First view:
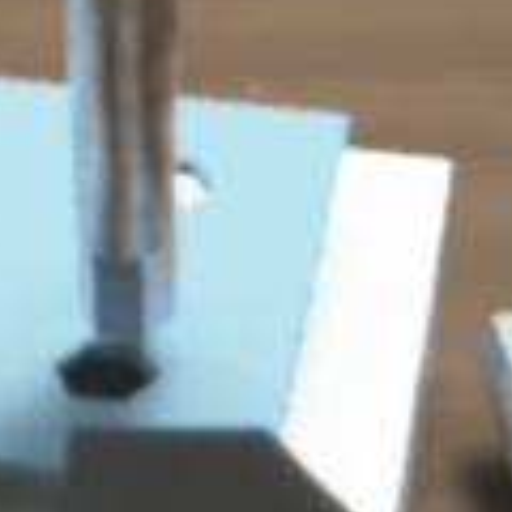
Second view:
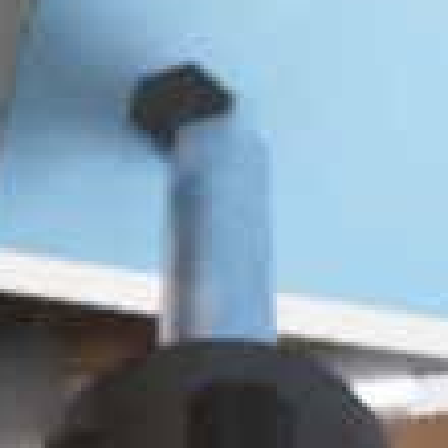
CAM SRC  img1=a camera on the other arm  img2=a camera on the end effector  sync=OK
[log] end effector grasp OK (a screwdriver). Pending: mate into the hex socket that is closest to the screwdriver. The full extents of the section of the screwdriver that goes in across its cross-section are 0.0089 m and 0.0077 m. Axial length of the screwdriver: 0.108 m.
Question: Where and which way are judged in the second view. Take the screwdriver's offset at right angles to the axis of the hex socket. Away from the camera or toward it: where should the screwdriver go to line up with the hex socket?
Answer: Toward it
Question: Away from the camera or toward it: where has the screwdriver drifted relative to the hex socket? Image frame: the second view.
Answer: Away from it
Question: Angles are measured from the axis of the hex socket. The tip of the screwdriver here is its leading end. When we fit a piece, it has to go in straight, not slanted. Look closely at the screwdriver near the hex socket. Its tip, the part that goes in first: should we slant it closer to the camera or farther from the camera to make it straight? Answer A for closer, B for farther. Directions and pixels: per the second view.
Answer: A
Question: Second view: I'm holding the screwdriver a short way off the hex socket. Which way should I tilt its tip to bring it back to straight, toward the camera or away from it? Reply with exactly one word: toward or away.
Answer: toward
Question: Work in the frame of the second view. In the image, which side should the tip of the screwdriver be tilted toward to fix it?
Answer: Left
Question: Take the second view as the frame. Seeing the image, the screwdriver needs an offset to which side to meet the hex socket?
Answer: The left
